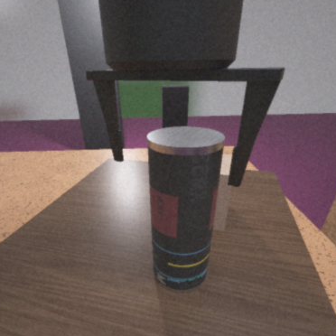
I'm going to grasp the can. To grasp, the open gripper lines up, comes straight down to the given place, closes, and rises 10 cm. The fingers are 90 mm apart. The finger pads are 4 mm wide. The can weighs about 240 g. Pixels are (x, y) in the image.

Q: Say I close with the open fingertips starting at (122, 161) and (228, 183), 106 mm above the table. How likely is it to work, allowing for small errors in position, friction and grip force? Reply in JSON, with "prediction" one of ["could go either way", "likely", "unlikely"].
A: {"prediction": "likely"}
